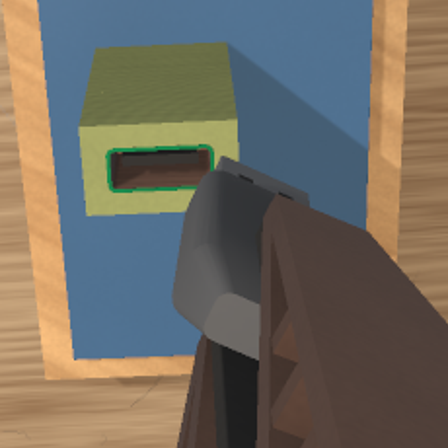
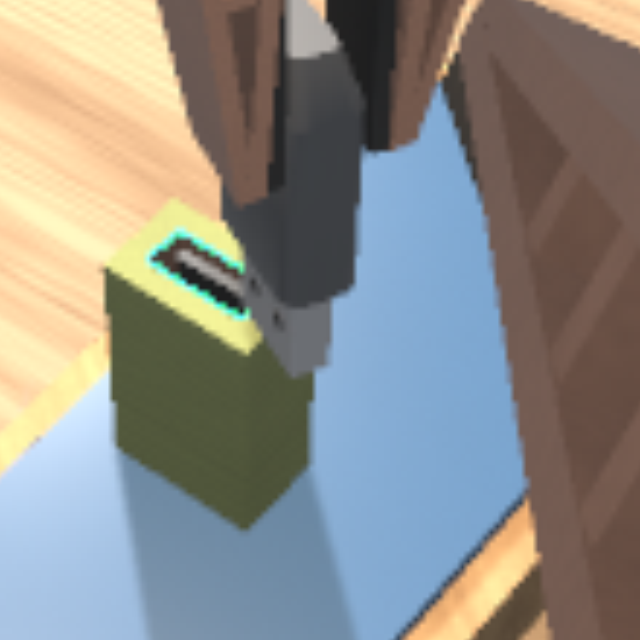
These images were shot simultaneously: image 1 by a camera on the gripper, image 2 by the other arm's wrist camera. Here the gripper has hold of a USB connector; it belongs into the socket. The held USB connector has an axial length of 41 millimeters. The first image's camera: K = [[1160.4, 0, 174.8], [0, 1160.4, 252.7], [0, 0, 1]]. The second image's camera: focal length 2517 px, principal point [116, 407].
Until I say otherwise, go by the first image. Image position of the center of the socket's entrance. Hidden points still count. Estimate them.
[160, 168]

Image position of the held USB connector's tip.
[257, 189]

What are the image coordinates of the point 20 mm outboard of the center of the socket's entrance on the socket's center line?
[158, 238]

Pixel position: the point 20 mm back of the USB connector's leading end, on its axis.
[258, 248]

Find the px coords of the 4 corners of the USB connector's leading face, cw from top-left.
[221, 154], [309, 193], [293, 223], [206, 185]

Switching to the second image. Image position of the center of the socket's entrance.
[209, 274]

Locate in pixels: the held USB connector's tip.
[284, 335]

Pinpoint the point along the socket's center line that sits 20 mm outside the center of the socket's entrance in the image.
[207, 147]

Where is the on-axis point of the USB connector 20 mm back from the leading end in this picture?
[289, 193]

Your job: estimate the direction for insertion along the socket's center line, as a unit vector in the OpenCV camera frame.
[0.04, 0.59, 0.81]

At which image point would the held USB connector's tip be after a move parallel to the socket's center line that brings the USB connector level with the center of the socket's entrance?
[284, 344]

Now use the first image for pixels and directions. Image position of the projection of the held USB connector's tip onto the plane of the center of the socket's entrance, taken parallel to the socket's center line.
[257, 184]

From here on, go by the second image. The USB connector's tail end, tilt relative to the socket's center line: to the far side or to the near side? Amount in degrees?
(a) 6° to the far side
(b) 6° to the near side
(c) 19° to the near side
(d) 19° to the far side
a

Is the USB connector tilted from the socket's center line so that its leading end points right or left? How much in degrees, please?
0°

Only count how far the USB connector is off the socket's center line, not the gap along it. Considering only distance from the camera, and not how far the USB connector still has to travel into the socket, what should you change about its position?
Move it farther from the camera

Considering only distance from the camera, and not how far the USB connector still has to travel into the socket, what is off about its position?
It is too close to the camera

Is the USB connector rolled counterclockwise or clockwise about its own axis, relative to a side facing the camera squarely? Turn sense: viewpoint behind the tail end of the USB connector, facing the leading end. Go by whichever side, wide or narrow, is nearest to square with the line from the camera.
Counterclockwise

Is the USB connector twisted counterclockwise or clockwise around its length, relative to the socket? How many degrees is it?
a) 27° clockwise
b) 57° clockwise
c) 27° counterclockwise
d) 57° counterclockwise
a

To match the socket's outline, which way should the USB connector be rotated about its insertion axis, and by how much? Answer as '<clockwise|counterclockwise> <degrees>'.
counterclockwise 27

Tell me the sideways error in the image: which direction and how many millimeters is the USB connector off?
Right, 7.9 mm

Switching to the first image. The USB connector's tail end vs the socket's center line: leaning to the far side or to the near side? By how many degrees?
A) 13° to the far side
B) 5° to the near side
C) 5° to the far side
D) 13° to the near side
B

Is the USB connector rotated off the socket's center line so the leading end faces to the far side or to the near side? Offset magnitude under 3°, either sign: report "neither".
Far side
